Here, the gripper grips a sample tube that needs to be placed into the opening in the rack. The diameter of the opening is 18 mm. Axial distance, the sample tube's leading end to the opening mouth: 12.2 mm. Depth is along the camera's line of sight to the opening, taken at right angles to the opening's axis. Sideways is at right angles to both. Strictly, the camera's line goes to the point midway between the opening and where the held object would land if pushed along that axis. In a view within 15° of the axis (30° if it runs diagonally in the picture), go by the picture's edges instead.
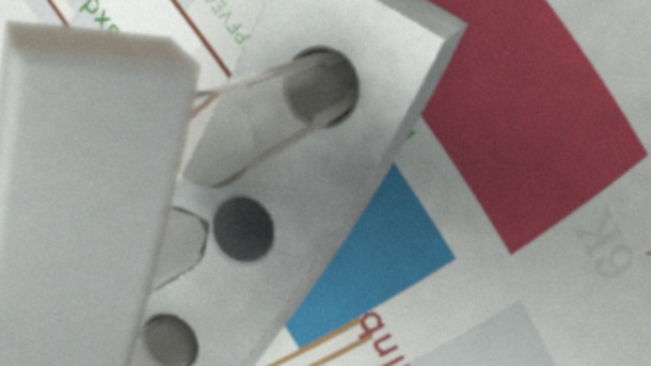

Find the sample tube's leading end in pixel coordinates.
(202, 225)
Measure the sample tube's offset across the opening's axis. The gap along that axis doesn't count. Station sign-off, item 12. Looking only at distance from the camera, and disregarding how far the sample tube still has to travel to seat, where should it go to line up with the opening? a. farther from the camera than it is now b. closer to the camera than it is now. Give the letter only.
b
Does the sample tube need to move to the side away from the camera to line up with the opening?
No
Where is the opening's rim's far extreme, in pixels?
(216, 247)
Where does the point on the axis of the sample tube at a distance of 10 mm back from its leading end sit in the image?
(184, 235)
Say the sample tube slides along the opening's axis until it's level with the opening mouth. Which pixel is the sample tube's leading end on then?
(223, 212)
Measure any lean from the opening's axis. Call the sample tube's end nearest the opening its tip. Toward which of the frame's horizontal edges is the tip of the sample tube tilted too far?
Toward the bottom edge
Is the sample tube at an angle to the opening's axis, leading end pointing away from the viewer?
Yes
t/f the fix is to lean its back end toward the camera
false
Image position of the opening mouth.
(241, 231)
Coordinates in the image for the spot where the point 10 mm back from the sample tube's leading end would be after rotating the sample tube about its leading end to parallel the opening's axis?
(183, 238)
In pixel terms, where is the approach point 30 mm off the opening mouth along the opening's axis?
(186, 270)
